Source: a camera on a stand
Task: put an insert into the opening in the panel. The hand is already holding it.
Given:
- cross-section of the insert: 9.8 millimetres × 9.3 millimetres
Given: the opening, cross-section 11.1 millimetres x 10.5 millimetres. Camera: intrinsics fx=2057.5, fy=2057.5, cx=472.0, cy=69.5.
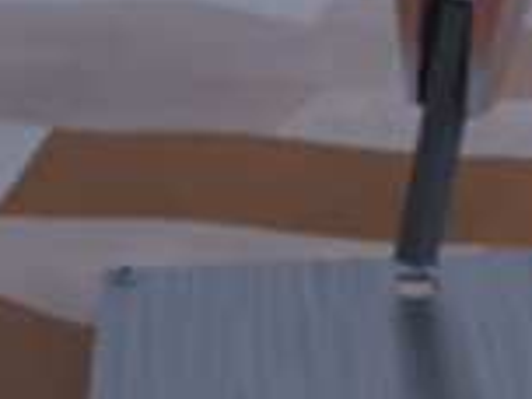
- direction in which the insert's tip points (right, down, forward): [-0.19, 0.91, 0.36]
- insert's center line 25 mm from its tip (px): (434, 159)
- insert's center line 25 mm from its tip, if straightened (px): (414, 158)
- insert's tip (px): (414, 259)
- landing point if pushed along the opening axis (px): (414, 281)
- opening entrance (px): (415, 284)
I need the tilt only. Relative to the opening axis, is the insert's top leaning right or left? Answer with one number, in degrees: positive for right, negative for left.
10
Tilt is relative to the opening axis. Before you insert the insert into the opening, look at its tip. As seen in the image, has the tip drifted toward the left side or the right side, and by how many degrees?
The left side, 10 degrees
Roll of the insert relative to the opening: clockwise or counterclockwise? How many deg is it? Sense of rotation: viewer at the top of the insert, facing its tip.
Can't tell exactly from this view: probably between 35° clockwise and 3° counterclockwise. I'd look again from closer, or from another side.
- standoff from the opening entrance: 5.6 mm
